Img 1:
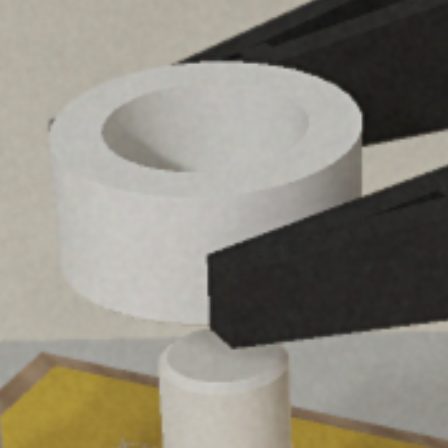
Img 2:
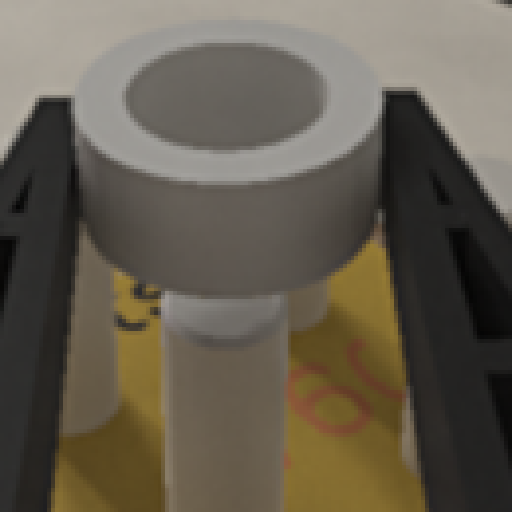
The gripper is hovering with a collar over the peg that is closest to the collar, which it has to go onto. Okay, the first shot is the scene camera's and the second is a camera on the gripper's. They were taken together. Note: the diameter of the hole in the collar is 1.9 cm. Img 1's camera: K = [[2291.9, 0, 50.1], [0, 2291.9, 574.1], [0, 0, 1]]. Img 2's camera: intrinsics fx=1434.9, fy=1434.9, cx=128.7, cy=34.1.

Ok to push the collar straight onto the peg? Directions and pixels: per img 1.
Yes. It's lined up and straight, so guide it straight on.
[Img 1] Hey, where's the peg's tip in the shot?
(223, 353)
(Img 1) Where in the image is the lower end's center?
(209, 251)
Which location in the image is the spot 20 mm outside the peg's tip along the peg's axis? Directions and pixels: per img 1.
(214, 165)
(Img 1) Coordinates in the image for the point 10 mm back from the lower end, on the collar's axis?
(206, 154)
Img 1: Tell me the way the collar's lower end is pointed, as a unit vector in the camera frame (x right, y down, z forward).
[0.08, 0.81, 0.58]
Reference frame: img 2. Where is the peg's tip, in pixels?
(224, 299)
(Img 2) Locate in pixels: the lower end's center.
(229, 205)
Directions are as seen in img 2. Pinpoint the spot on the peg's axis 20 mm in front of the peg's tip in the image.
(224, 133)
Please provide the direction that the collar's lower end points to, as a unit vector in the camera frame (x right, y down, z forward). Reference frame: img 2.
[0.06, 0.87, 0.49]
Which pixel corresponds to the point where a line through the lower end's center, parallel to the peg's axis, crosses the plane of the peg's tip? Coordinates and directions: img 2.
(229, 295)
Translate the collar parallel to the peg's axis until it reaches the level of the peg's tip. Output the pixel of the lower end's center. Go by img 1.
(214, 353)
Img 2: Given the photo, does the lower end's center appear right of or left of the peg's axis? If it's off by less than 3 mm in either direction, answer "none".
none
